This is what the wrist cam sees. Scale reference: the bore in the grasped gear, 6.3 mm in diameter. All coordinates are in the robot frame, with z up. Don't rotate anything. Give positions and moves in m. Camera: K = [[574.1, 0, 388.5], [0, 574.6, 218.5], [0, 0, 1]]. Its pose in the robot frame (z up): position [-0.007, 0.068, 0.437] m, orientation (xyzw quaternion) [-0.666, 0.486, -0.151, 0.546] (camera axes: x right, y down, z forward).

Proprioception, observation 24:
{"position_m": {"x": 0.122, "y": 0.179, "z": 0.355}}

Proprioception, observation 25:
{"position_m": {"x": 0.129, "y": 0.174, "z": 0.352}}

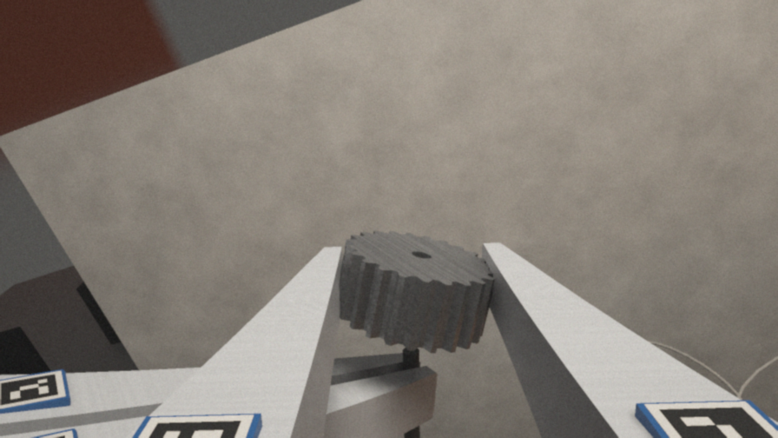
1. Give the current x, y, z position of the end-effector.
{"x": 0.129, "y": 0.174, "z": 0.352}

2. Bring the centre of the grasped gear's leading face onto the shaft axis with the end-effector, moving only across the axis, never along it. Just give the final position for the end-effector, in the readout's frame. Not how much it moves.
{"x": 0.135, "y": 0.177, "z": 0.351}

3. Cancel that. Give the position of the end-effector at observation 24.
{"x": 0.122, "y": 0.179, "z": 0.355}

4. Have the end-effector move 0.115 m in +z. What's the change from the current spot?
{"x": 0.000, "y": 0.000, "z": 0.115}
